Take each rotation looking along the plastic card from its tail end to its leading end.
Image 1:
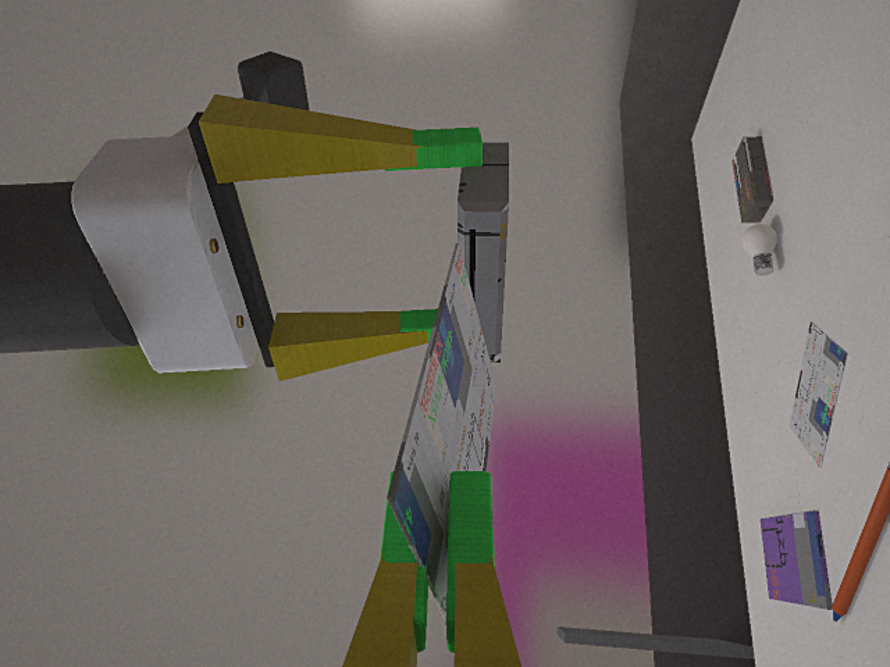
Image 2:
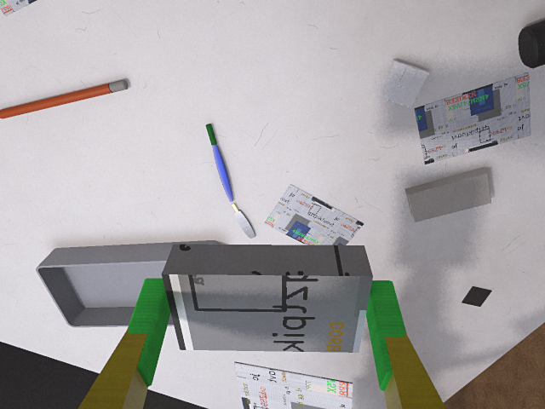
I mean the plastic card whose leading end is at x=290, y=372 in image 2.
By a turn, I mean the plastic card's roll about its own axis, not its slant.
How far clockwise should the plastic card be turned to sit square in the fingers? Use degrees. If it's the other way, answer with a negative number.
13.0

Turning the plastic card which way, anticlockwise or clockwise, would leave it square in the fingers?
clockwise
